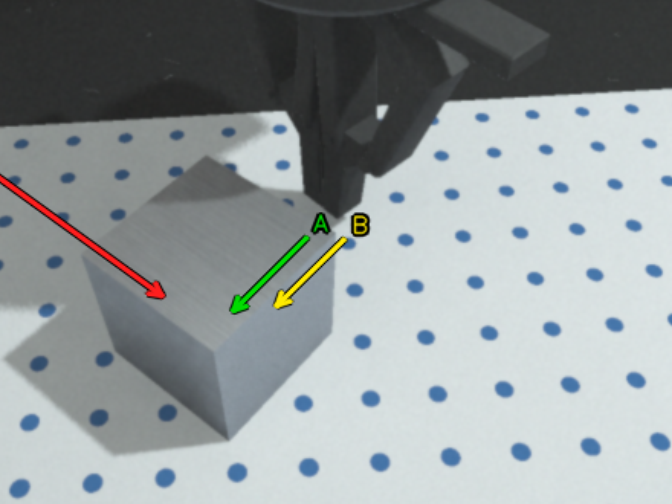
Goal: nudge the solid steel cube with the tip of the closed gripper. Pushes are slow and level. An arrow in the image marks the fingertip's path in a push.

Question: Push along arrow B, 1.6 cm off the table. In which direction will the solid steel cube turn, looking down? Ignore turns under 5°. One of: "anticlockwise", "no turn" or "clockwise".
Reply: clockwise
